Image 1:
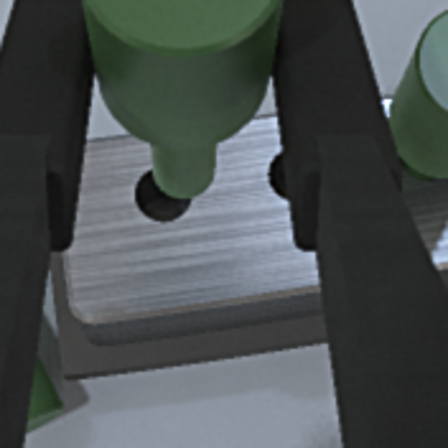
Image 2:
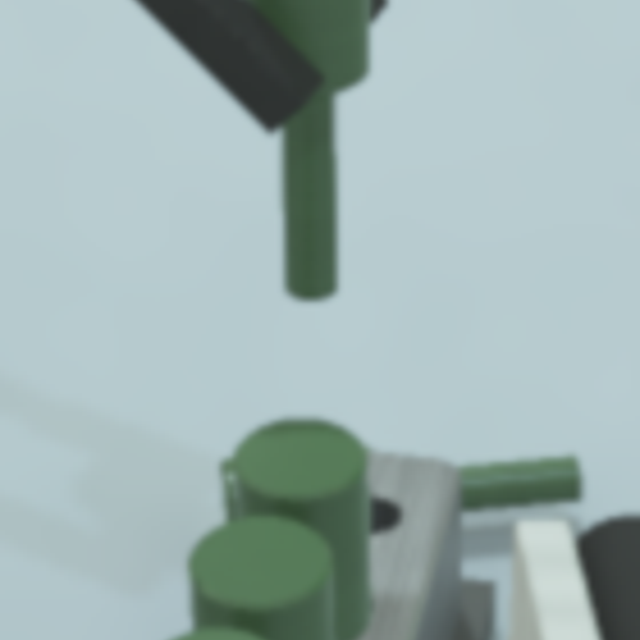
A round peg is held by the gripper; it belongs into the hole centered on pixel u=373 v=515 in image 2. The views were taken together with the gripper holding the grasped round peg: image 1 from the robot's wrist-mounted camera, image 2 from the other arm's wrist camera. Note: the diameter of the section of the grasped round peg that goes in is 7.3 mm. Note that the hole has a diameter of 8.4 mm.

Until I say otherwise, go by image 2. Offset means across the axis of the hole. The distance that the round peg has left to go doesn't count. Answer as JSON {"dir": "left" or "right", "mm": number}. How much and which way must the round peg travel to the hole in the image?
{"dir": "right", "mm": 7.4}
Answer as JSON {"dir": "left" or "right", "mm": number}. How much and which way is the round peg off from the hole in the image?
{"dir": "left", "mm": 7.4}
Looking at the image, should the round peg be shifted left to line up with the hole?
No
